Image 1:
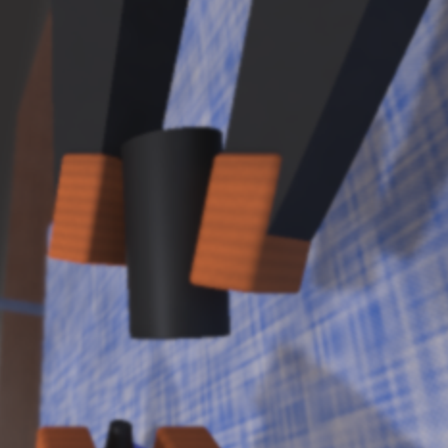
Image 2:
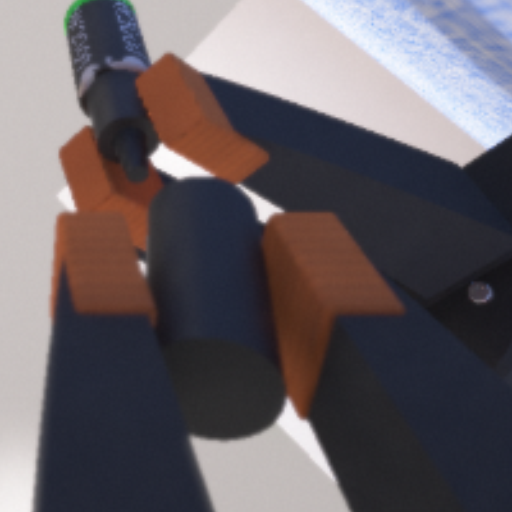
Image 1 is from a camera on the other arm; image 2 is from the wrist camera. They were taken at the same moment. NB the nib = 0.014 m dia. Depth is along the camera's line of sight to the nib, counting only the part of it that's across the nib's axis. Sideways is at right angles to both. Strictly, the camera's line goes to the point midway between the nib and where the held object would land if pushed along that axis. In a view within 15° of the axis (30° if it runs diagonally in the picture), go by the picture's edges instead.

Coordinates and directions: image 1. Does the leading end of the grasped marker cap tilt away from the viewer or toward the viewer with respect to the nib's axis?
toward
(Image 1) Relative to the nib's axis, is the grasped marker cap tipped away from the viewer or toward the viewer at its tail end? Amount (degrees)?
14 degrees away
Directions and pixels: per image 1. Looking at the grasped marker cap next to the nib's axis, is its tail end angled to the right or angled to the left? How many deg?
6 degrees left
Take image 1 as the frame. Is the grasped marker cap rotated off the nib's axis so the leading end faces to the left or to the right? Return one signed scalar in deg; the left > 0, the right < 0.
-6
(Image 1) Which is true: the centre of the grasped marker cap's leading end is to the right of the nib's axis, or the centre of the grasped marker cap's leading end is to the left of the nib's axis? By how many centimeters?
0.91 cm right
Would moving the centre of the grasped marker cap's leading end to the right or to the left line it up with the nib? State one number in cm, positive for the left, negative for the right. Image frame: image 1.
0.91
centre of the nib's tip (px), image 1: [120, 424]
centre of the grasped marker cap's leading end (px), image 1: [178, 336]
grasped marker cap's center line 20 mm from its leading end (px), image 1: [174, 228]
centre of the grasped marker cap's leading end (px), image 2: [201, 218]
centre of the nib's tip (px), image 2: [137, 175]
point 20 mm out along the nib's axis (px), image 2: [157, 256]
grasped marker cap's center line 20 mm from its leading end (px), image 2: [206, 302]
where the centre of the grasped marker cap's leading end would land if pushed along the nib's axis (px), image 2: [178, 147]
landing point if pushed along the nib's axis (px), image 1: [171, 424]
